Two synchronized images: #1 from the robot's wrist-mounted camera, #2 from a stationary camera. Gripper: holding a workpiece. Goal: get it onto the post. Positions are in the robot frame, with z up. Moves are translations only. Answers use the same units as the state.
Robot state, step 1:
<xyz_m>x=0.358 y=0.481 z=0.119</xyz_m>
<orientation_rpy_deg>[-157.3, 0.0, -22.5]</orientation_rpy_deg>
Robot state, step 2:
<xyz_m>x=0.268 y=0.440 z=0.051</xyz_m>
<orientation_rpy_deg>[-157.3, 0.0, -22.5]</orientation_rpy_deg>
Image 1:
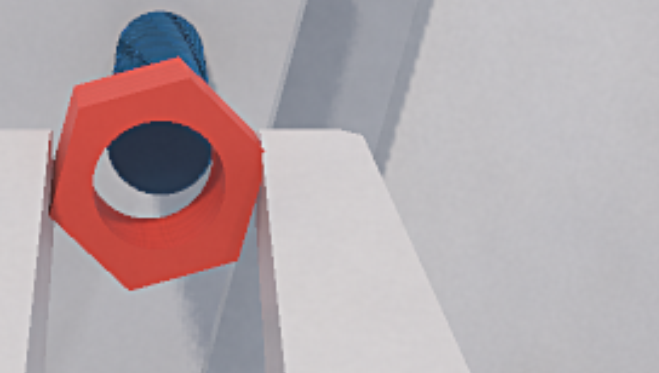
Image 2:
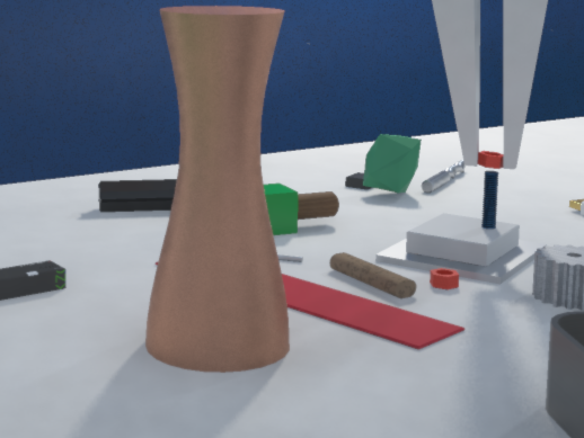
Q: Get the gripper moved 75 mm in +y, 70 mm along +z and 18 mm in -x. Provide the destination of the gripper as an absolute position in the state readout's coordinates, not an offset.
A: x=0.250 y=0.515 z=0.121
